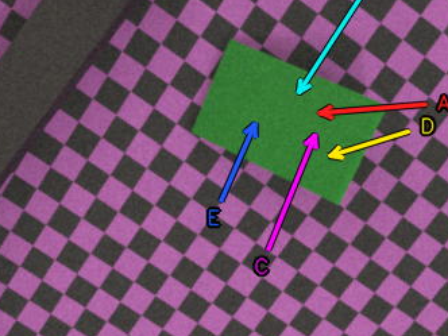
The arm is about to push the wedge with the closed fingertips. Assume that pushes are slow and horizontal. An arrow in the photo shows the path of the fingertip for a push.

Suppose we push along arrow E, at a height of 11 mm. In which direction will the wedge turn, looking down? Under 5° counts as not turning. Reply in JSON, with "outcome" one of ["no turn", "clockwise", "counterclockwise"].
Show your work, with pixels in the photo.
The push goes from (221, 200) to (254, 124).
In the photo, it goes mostly up.
The center of mass is at (301, 127).
The push's line passes left of the center of mass.
Pushing up, left of the center of mass, turns it clockwise.
Answer: {"outcome": "clockwise"}
